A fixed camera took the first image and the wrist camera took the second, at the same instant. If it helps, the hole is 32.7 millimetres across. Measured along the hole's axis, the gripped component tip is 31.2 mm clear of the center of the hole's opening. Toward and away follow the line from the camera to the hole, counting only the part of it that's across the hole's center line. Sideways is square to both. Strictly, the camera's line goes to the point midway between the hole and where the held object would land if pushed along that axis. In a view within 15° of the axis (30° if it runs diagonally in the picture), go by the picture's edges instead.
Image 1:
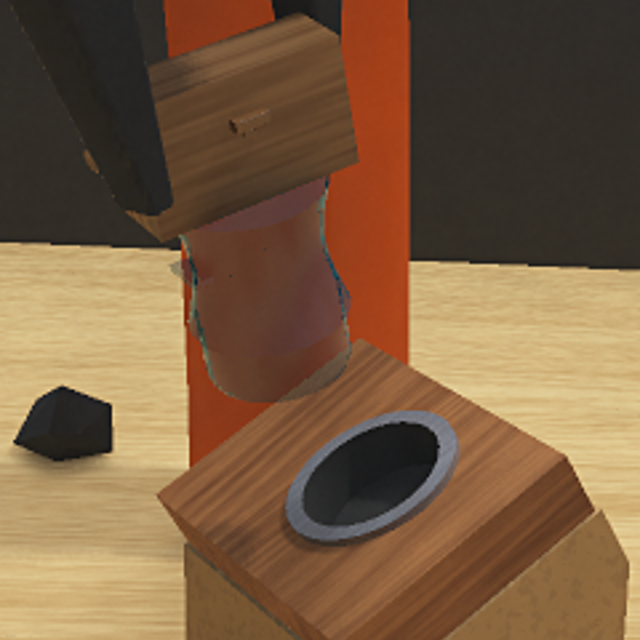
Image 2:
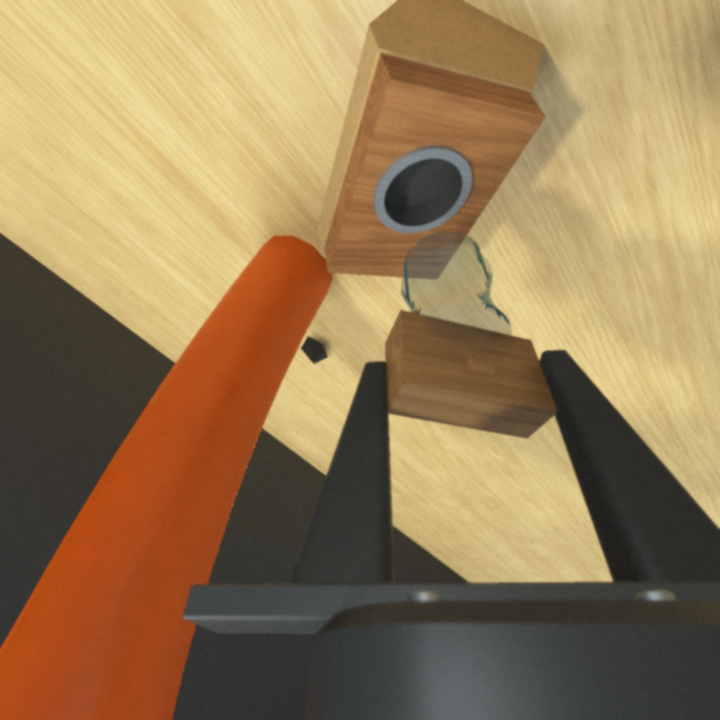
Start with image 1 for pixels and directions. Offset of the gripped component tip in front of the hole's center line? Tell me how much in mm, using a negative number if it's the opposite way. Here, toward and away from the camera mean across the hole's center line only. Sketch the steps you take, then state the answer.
Image 1: tip at [280, 362], hole at [370, 473]
Image 2: tip at [441, 264], hole at [423, 195]
Let g be the gap along the axis, d the offset away from image 1's camera, and s the offset to the right in image 1
s ≈ -4.0 mm
In image 1 it looks 29.3 mm out along the axis: 0.84 g + 0.54 d = 29.3
In image 2 it looks -2.4 mm across the axis (right is positive): -0.81 d - 0.58 s = -2.4
Solving: g = 31.1 mm, d = 5.8 mm
So: -5.8

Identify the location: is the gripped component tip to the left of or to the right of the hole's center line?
Left
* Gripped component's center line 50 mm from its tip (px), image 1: [237, 151]
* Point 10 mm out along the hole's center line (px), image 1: [349, 439]
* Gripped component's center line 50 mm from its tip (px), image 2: [461, 360]
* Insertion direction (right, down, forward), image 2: [-0.18, -0.87, 0.47]
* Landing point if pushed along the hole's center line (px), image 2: [421, 209]
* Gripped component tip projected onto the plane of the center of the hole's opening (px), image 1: [346, 470]
